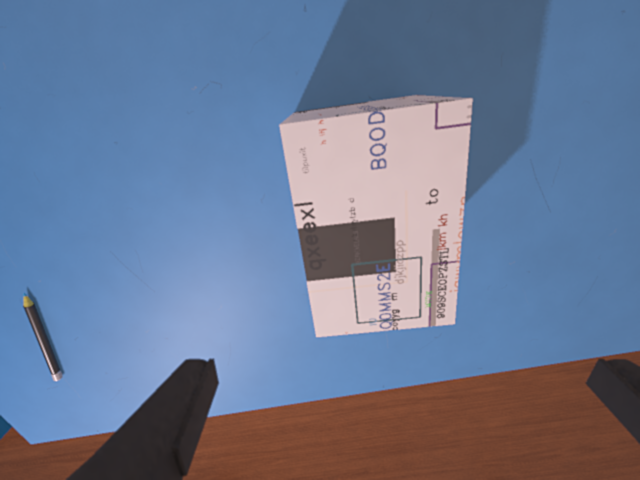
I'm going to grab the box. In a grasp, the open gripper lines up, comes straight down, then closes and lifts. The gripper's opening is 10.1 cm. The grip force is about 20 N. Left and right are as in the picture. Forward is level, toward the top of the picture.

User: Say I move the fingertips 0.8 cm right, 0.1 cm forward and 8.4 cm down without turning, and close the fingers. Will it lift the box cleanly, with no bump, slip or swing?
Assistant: Yes.

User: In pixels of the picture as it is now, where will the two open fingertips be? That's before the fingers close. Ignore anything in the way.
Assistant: [281, 235] and [477, 235]

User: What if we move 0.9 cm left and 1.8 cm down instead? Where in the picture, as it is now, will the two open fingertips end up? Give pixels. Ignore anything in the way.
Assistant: [208, 325] and [519, 325]

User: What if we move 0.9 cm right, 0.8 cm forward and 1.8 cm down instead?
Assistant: [260, 305] and [585, 305]

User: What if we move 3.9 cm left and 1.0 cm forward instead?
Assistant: [58, 341] and [451, 342]

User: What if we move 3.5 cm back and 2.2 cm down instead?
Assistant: [247, 389] and [510, 389]

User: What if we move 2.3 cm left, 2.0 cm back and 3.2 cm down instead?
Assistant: [190, 339] and [447, 339]
